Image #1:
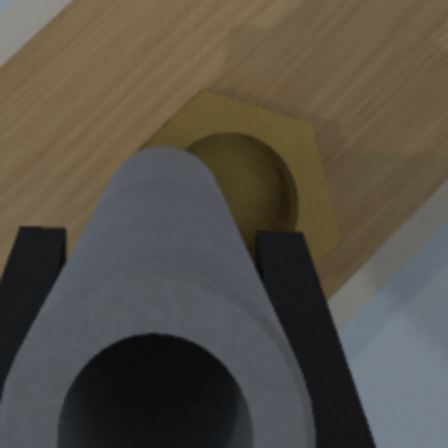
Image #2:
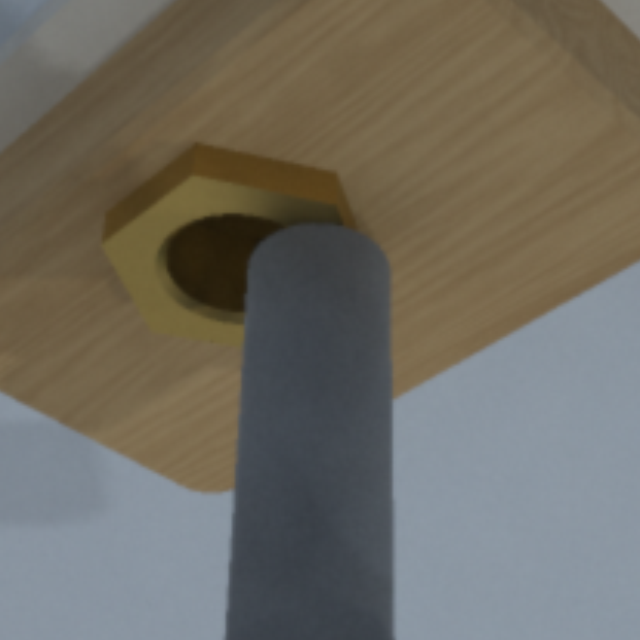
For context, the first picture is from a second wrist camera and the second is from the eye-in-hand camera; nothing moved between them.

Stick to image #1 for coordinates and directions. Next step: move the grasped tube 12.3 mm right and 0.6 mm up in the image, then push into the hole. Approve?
Yes. It's already straight, so go ahead.
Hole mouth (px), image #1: (230, 203)
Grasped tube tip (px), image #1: (163, 207)
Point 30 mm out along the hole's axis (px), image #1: (242, 227)
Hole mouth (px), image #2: (238, 271)
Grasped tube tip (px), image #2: (319, 272)
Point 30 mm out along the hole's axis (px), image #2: (226, 432)
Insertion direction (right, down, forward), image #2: [0.00, -0.81, 0.58]
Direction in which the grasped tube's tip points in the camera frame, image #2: [-0.01, -0.81, 0.58]
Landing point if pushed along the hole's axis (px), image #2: (319, 267)
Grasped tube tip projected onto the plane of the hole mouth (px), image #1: (163, 206)
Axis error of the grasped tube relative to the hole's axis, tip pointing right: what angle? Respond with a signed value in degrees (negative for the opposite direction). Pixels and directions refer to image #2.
0
